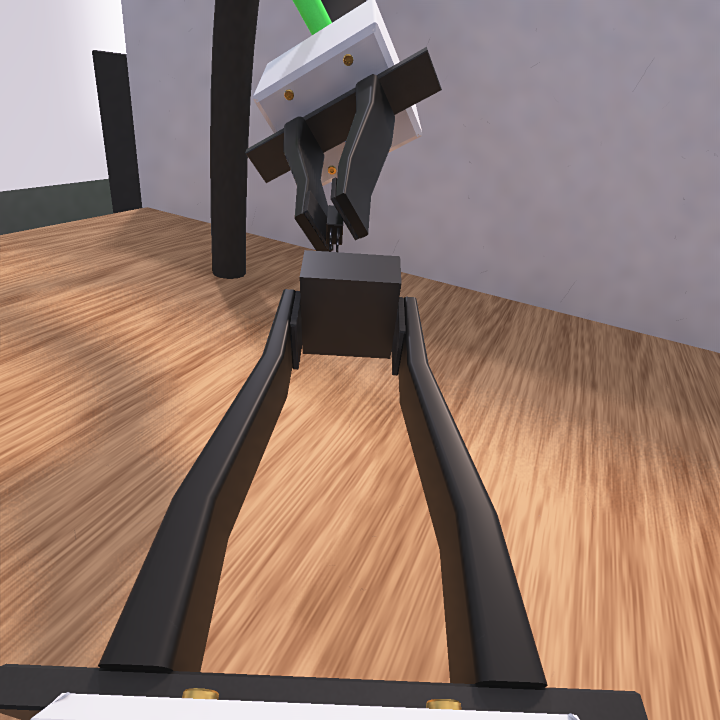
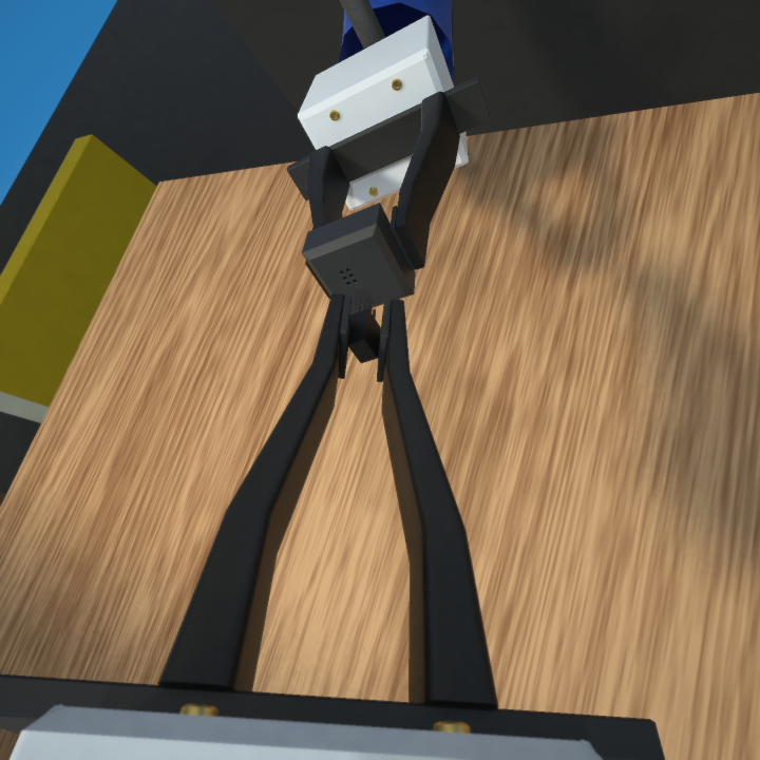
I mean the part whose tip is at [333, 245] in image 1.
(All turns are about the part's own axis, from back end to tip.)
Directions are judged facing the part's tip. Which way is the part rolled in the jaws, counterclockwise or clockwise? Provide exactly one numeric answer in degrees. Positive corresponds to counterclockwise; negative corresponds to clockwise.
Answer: -31.6
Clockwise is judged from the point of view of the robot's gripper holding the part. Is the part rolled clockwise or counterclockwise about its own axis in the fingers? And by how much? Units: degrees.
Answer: 31.6° counterclockwise
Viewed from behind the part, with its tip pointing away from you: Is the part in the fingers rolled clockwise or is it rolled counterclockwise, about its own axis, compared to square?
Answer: counterclockwise
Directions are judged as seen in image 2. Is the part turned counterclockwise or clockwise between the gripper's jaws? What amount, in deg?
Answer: 31.6° counterclockwise
